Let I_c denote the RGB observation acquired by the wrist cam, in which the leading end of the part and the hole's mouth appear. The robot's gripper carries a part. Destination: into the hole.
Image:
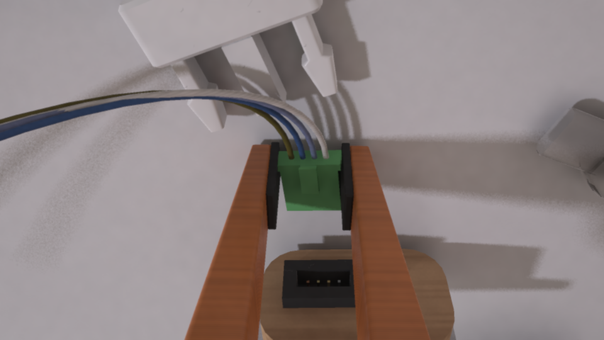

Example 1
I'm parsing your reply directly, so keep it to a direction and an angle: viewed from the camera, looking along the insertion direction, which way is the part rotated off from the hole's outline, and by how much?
clockwise 5.1°

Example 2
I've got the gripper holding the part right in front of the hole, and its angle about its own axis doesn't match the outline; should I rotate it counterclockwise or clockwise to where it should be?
Rotate it 5.1° counterclockwise.

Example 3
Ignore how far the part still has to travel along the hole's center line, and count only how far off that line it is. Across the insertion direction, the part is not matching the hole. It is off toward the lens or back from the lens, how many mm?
Back from the lens, 10.2 mm.

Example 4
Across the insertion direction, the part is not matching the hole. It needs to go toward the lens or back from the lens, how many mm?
Toward the lens, 10.2 mm.

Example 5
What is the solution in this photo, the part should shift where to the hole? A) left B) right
B

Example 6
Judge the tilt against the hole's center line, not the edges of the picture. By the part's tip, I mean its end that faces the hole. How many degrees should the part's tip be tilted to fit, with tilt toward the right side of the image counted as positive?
-4.0°

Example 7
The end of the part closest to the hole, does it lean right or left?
It leans right.

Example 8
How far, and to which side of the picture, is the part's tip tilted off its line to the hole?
4.0° to the right

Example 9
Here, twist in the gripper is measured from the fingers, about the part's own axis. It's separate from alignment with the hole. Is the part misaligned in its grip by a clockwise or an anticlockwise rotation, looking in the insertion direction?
Clockwise

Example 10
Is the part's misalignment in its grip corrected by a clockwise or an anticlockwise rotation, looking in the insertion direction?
Anticlockwise
